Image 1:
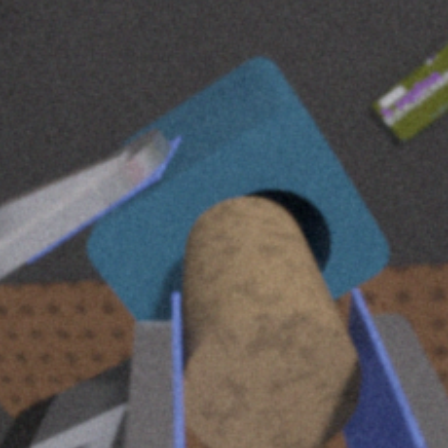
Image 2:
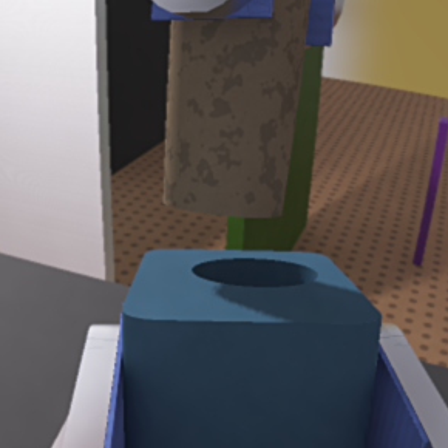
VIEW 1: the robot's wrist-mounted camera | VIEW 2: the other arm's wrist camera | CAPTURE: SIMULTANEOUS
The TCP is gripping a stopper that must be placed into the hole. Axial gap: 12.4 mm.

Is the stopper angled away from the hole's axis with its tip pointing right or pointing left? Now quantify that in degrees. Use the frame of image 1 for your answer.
Left, 1°

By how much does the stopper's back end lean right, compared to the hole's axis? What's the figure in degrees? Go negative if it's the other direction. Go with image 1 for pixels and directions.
1

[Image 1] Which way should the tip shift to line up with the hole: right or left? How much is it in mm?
Right, 5.2 mm

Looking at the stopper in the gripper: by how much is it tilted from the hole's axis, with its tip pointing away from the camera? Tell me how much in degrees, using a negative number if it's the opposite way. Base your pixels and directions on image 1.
-4

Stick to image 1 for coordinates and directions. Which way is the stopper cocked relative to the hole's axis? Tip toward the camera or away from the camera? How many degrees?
Toward, 4°

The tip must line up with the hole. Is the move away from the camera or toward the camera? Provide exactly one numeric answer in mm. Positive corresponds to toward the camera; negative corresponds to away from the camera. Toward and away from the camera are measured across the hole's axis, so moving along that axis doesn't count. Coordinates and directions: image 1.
-5.1
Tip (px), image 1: [244, 252]
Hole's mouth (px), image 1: [271, 246]
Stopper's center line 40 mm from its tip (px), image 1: [270, 381]
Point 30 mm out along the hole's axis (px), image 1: [287, 315]
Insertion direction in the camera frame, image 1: [0.02, -0.38, 0.92]
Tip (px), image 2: [222, 207]
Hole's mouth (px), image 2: [255, 271]
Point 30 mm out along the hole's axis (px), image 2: [260, 111]
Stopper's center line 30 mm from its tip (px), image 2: [237, 41]
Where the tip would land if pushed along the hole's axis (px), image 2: [220, 274]
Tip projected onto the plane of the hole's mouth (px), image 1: [240, 228]
